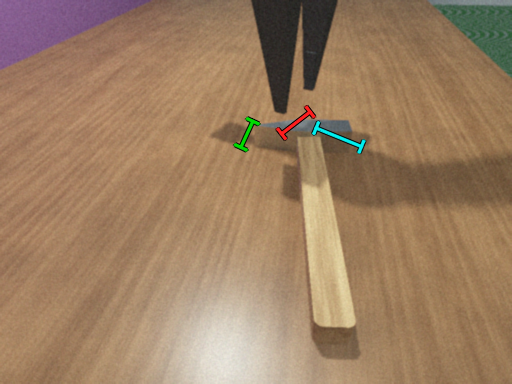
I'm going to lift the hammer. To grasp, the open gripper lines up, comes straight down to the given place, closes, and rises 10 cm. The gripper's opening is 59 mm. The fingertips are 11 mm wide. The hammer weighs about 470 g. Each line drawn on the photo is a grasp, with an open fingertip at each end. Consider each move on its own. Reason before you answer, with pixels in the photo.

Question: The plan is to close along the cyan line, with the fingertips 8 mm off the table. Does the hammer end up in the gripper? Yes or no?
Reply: Open fingertips: (316, 128) and (361, 146)
Way in: clear.
The fingers overlap it by 18 mm from their tips.
They meet a corner or a slope.
That's too steep for friction to hold.
Answer: No

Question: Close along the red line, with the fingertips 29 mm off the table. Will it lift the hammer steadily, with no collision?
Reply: Open fingertips: (281, 133) and (310, 111)
Way in: clear.
Between the pads: nothing. They close 3 mm short of it.
Answer: No.
